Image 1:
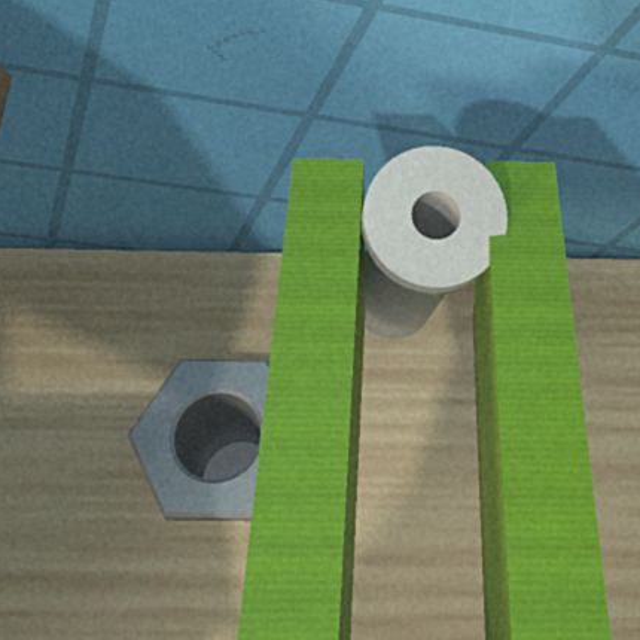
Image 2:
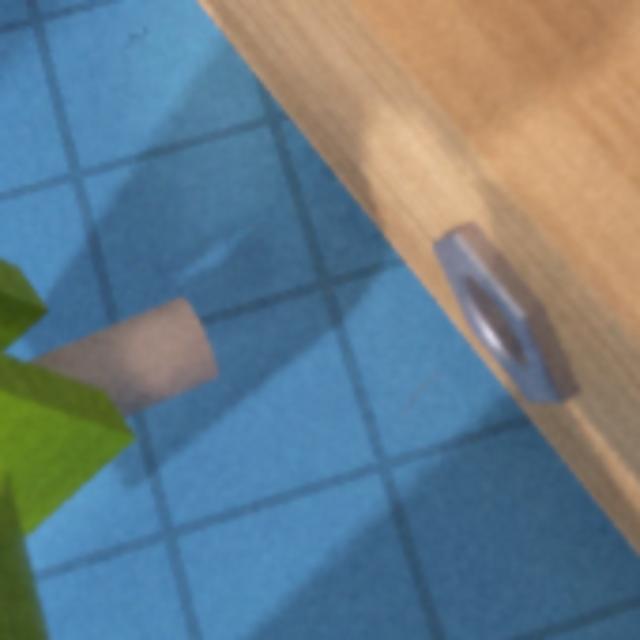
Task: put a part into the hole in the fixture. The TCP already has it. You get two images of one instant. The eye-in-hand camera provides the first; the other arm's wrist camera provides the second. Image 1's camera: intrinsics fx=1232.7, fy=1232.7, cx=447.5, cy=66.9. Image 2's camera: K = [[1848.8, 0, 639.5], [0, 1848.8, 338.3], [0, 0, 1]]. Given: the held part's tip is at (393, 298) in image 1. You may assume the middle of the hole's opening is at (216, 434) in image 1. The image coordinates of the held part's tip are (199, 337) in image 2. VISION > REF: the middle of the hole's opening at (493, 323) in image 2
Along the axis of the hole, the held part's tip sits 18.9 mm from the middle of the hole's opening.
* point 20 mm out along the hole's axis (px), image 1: (189, 382)
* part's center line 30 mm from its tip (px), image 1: (435, 216)
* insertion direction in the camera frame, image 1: [-0.04, 0.49, 0.87]
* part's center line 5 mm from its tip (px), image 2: (144, 360)
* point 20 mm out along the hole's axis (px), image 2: (283, 459)
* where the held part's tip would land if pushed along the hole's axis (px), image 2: (383, 223)
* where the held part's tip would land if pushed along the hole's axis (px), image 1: (392, 356)

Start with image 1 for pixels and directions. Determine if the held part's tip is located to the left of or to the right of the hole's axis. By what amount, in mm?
right, 20 mm

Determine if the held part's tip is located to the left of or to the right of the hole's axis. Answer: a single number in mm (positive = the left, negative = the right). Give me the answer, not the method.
-20

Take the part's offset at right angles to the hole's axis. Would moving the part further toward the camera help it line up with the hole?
Yes

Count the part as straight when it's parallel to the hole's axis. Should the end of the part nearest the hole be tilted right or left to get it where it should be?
right

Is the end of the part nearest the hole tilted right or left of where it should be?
left

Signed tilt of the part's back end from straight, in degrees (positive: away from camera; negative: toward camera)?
-9°

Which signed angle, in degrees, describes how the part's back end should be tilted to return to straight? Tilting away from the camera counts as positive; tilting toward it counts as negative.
+9°
